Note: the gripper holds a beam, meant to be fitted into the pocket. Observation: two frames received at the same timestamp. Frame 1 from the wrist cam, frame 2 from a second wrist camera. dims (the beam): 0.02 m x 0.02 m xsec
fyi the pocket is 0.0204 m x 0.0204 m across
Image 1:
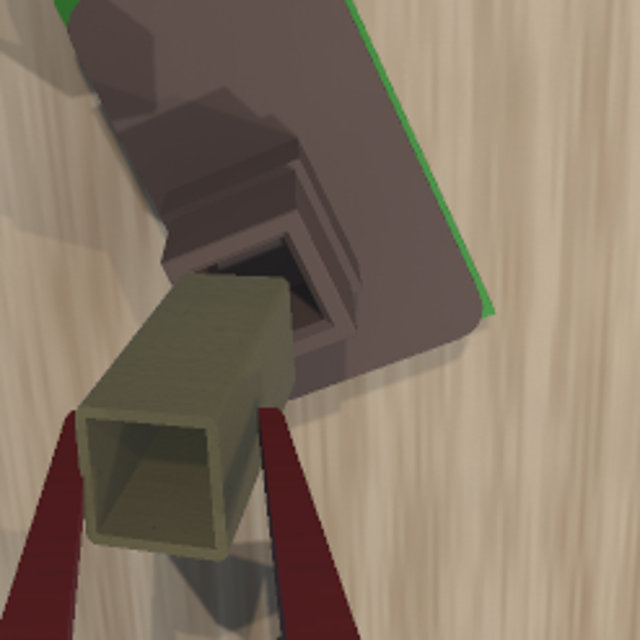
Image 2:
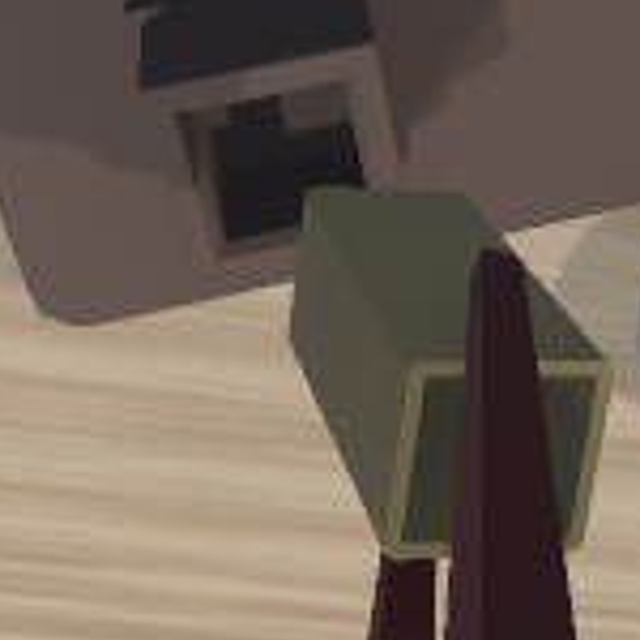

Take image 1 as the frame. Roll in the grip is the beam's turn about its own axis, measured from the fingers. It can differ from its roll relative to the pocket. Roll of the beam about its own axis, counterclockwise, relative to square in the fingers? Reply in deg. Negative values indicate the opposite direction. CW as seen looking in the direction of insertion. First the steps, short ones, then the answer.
Across its leading end, its midline runs from (183, 326) to (292, 332)
Square in the fingers, that would run from (182, 322) to (292, 336)
So it's rolled about 4° counterclockwise
=> 4
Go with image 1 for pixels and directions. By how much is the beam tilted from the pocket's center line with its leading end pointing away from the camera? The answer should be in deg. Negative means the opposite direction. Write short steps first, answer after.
Leading end at (236, 329)
30 mm back along its center line: (186, 417)
If it were straight, that would be at (228, 439)
The difference has a component of 14.5 px closer to the camera
At about 5.88 px/mm, that's 14.5 / 5.88 = 2.5 mm
Its back end leans asin(2.5 / 30) = 5° that way, so its leading end points farther from the camera
=> 5
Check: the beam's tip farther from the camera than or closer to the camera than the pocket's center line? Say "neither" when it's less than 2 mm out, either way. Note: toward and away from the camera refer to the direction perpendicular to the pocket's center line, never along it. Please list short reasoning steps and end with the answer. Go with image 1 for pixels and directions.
Image 1: leading end at (236, 329), pocket at (259, 299)
Image 2: leading end at (379, 269), pocket at (283, 168)
Let g be the gap along the axis, d the offset away from image 1's camera, and s the offset to the right in image 1
s ≈ -4.0 mm
In image 1 it looks 5.3 mm out along the axis: 0.49 g + 0.87 d + 0.02 s = 5.3
In image 2 it looks 13.0 mm out along the axis: 0.49 g - 0.31 d + 0.81 s = 13.0
Solving: g = 27.3 mm, d = -9.2 mm
=> Closer
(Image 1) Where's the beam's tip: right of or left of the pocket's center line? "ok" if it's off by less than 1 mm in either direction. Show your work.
Leading end at (236, 329), pocket at (259, 299)
Gap along the axis ≈ 27.0 mm
Pushed straight in, it lands at (242, 257)
Its miss has a component of 19.3 px left
Scale that way ≈ 4.88 px/mm
Offset = 19.3 / 4.88 = 4.0 mm
=> Left
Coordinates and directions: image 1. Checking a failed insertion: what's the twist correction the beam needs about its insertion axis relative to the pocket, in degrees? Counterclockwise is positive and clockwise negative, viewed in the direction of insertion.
20°
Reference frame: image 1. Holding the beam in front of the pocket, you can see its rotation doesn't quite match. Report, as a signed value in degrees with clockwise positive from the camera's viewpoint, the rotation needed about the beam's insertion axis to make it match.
-20 degrees
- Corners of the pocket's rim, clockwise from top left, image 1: (193, 276), (283, 240), (324, 323), (235, 357)
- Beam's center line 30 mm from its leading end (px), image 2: (449, 381)
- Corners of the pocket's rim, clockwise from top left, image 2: (188, 118), (344, 85), (373, 216), (225, 249)
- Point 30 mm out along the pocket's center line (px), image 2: (296, 296)
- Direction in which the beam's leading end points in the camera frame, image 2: [-0.33, -0.30, 0.90]
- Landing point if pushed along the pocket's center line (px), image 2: (358, 158)
